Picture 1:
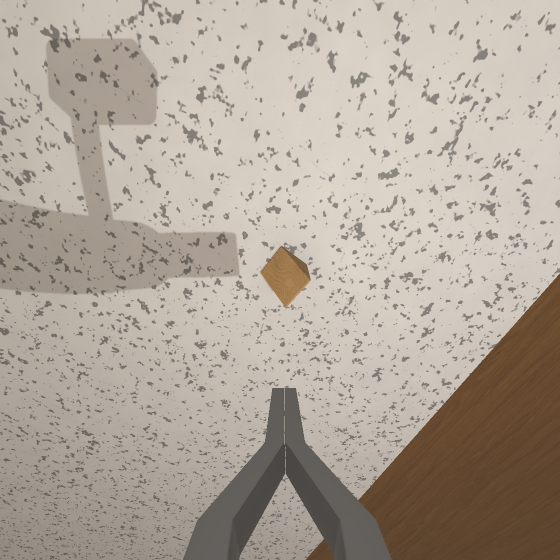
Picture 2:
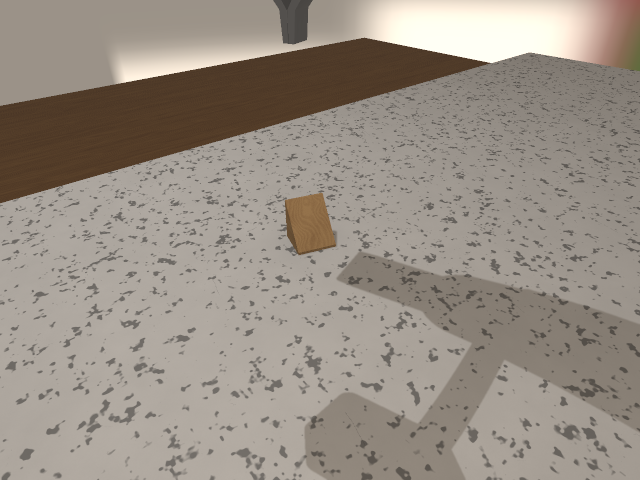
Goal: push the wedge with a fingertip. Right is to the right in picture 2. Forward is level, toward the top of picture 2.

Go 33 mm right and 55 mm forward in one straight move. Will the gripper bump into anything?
No
